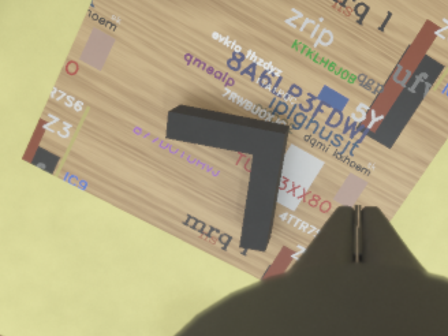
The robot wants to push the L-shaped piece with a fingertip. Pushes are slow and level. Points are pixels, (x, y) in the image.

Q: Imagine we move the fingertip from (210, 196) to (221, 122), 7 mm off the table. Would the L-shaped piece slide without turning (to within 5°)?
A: No
